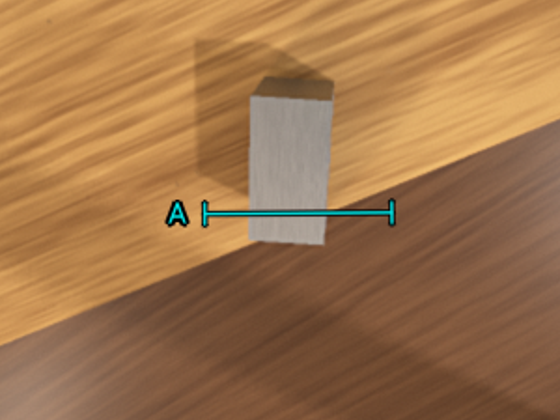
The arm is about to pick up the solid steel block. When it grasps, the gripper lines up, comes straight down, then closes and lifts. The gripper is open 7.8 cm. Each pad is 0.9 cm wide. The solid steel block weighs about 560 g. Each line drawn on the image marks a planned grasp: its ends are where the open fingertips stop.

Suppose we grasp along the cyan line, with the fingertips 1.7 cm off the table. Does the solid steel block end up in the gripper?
Yes
